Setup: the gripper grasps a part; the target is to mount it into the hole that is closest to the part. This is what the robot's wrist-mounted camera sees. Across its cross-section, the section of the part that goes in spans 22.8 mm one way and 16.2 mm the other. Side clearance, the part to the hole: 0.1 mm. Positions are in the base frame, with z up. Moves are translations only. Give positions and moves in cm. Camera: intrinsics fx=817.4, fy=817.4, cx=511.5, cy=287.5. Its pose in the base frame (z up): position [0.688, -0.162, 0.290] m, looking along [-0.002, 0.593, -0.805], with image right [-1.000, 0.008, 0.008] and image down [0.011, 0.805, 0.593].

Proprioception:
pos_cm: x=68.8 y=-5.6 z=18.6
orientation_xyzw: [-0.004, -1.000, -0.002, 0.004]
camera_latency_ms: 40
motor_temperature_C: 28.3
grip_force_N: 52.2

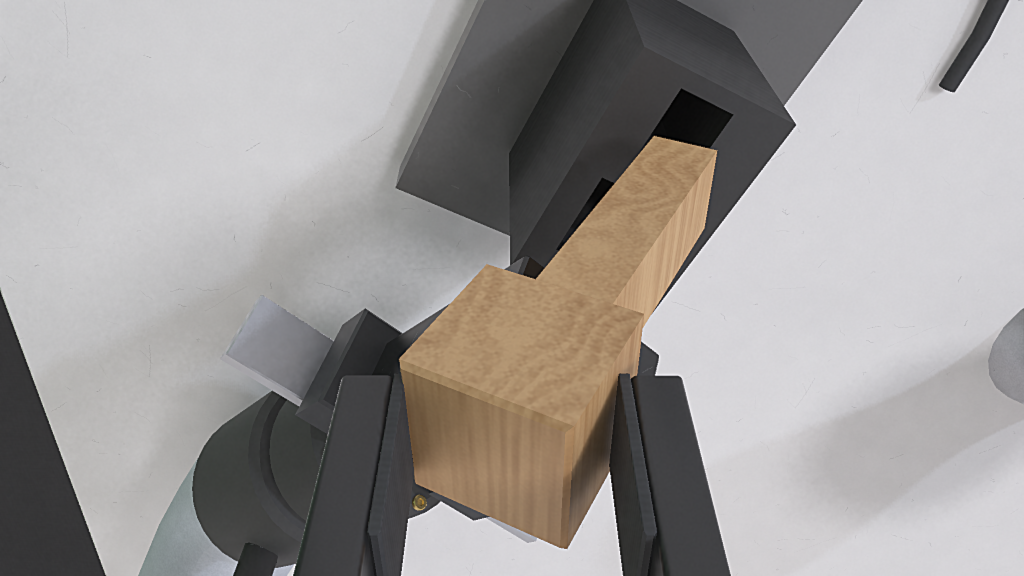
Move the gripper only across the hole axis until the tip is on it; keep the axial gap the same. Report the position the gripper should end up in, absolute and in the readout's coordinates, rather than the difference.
x=68.6 y=-6.1 z=18.6
